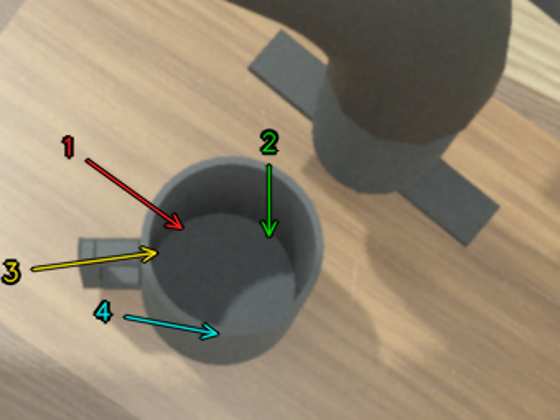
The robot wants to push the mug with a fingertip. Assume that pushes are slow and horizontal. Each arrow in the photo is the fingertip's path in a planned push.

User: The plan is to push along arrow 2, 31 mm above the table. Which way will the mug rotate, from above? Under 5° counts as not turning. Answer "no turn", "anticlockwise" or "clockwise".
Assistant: clockwise
